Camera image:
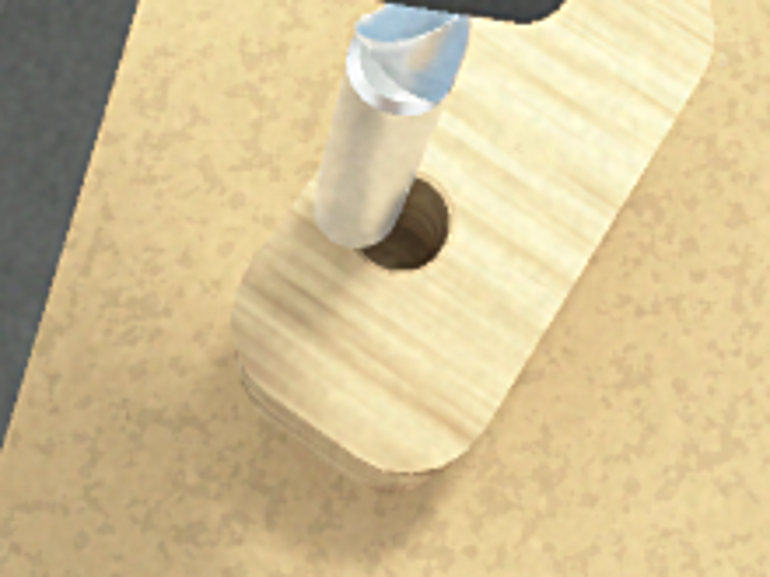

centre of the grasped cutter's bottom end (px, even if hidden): (355, 207)
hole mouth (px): (402, 221)
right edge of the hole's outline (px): (450, 223)
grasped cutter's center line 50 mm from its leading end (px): (399, 72)
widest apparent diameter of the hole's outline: 97 px
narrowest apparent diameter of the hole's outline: 96 px
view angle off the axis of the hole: 13.1 deg
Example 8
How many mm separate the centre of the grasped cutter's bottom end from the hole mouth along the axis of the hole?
Hard to tell from nearly end-on: about 0 to 8 mm. A look from the side would settle it.
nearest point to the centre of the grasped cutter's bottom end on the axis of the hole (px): (403, 218)
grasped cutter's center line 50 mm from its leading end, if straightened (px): (373, 92)
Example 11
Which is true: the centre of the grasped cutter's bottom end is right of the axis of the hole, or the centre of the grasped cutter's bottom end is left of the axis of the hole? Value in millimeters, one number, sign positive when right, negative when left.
-6
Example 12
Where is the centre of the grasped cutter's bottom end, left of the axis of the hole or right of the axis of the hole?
left
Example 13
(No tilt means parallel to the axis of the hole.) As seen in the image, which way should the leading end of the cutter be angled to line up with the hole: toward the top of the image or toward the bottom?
top
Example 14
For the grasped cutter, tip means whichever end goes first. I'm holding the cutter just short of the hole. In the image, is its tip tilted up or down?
Down
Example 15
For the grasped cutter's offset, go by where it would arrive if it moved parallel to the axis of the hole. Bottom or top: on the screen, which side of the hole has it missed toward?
top
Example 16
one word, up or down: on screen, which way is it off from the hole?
up
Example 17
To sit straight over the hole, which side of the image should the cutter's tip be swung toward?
Right
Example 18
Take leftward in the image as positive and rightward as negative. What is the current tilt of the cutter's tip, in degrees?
2.9°
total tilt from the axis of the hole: 3.9 deg
